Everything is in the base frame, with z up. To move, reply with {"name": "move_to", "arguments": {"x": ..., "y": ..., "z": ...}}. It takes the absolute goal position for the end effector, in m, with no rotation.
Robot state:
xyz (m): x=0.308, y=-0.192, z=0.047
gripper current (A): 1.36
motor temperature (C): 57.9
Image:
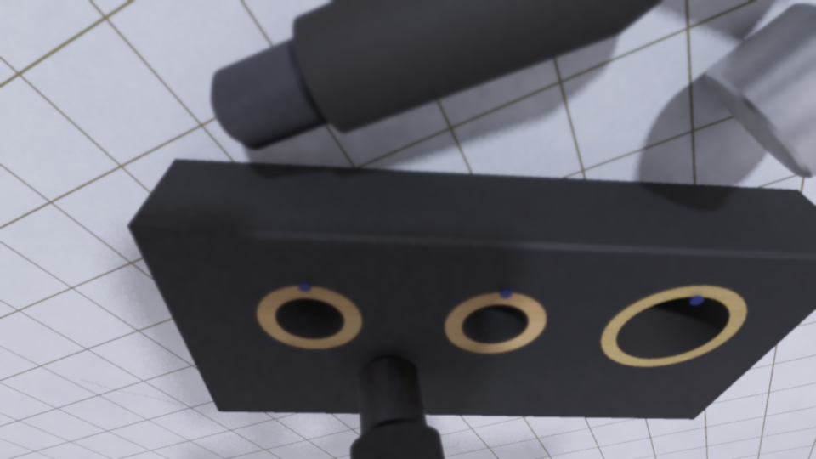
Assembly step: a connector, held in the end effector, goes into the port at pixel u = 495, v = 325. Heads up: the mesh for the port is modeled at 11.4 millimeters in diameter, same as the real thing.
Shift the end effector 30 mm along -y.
{"name": "move_to", "arguments": {"x": 0.308, "y": -0.222, "z": 0.047}}
